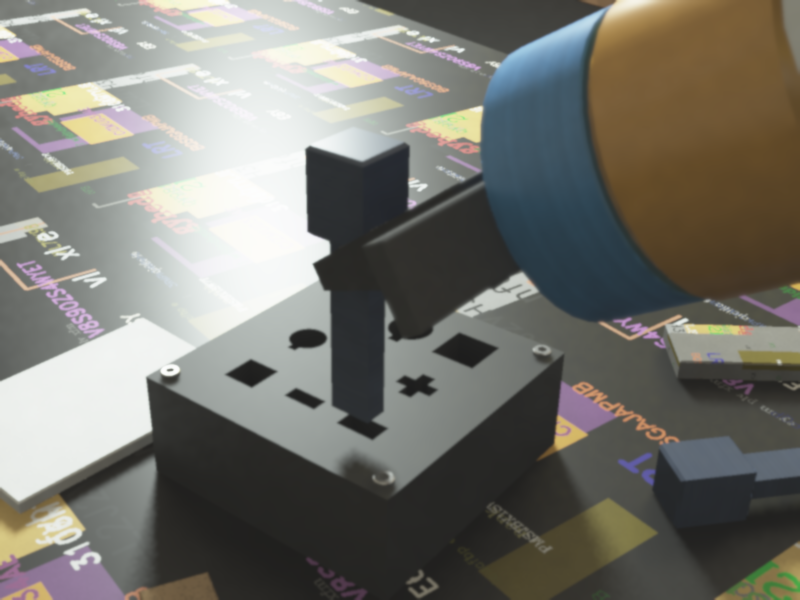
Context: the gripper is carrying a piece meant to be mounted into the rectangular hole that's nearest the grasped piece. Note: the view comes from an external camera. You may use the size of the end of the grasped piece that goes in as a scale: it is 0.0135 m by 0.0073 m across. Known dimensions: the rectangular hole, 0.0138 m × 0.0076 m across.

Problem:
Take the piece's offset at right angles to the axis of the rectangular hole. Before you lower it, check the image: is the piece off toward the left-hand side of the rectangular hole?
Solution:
Yes
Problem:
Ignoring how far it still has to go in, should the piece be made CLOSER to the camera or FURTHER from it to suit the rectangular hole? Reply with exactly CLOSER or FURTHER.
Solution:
FURTHER
